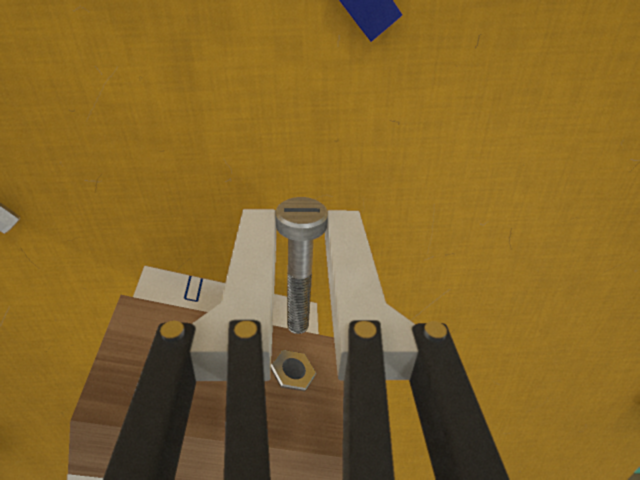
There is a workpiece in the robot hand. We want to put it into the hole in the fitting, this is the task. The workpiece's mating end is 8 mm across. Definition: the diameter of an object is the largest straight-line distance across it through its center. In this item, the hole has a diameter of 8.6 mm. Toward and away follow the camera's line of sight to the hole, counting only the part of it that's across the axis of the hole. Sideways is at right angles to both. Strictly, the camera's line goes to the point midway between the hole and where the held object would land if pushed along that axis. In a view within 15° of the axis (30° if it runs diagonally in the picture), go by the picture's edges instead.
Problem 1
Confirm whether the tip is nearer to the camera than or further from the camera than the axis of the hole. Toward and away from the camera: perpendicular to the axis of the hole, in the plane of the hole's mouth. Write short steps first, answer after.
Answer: Tip at [297, 325], hole at [294, 368]
Gap along the axis ≈ 9.2 mm
Pushed straight in, it lands at [290, 341]
Its miss has a component of 21.8 px further from the camera
Scale that way ≈ 2.22 px/mm
Offset = 21.8 / 2.22 = 9.8 mm
Answer: Further
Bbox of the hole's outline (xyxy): [282, 357, 305, 379]
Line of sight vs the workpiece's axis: 41°
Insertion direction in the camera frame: [-0.33, 0.74, 0.59]
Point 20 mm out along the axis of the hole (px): [313, 333]
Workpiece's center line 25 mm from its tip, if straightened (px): [322, 277]
